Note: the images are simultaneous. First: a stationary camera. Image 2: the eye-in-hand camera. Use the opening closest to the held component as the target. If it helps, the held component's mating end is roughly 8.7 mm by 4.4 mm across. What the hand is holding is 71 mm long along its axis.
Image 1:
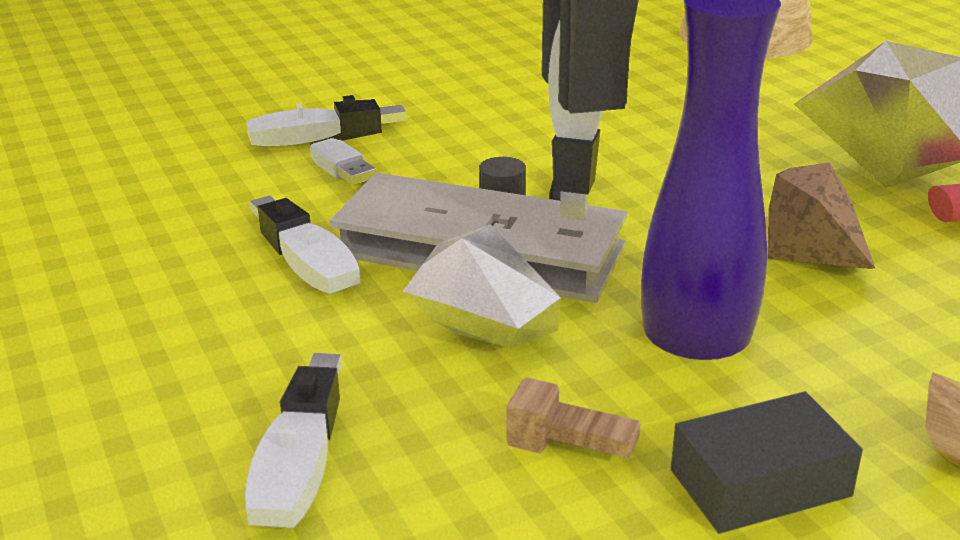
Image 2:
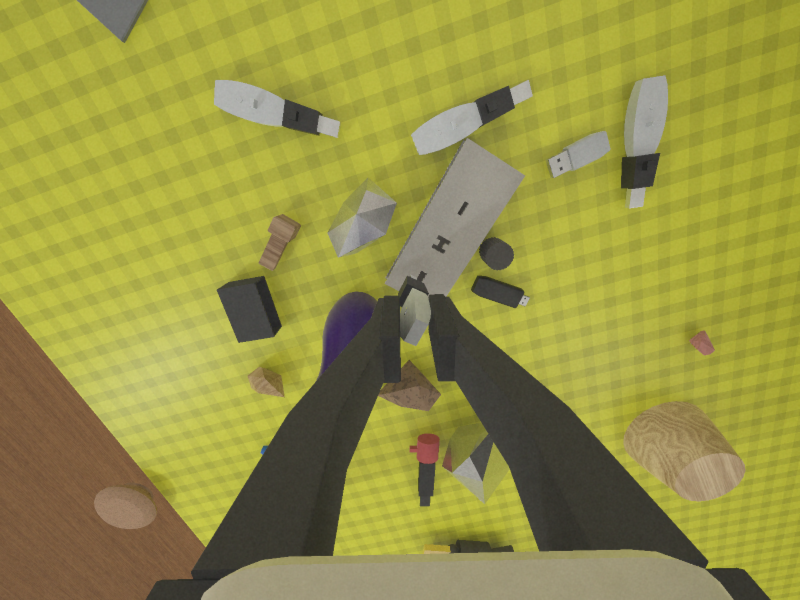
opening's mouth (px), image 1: (570, 232)
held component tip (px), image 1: (573, 216)
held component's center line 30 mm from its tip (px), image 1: (576, 137)
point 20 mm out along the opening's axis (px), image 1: (571, 182)
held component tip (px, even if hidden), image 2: (410, 281)
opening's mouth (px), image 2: (420, 277)
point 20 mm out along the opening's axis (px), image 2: (422, 287)
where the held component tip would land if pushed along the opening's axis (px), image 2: (410, 276)
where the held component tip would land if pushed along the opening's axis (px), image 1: (572, 242)

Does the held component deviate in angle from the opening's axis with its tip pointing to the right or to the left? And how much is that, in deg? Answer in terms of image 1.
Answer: 0°

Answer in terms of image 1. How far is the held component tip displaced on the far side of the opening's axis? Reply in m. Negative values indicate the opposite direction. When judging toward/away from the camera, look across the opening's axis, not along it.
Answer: -0.007

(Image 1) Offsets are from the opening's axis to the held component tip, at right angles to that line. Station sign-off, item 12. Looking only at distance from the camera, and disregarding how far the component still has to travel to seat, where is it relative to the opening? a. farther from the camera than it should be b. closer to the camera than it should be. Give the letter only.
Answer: b

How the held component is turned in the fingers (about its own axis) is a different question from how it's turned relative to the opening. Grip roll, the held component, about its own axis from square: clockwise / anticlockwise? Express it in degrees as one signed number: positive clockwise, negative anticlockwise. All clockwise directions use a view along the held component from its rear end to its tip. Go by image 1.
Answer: 27

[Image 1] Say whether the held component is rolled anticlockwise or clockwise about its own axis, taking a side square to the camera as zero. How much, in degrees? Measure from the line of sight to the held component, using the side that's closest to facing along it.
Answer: clockwise, 11°

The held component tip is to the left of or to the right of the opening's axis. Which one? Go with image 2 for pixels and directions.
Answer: left
